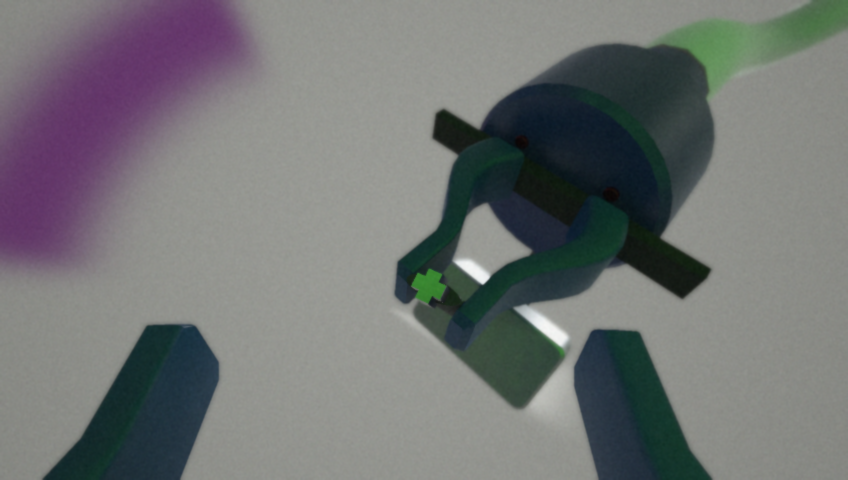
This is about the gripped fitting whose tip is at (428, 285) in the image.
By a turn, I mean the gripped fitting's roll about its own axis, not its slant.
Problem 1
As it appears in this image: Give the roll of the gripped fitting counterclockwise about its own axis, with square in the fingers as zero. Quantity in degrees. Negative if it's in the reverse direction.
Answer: 14
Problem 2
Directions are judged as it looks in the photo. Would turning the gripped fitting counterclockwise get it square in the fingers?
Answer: No
